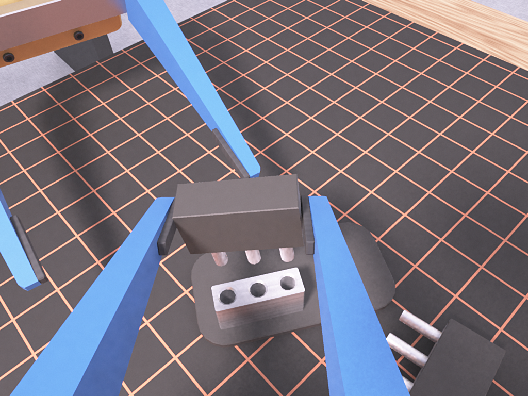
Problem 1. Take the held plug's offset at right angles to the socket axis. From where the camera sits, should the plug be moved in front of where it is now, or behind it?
in front

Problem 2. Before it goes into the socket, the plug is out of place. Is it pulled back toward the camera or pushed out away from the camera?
Pushed out

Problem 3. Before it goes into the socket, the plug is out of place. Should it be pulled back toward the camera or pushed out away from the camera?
Pulled back

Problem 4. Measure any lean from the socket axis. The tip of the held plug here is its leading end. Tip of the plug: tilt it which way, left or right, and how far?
6° to the left

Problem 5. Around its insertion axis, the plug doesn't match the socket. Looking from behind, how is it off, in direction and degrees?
Clockwise by 13°

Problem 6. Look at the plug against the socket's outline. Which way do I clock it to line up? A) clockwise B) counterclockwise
B

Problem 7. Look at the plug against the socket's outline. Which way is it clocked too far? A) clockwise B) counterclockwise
A
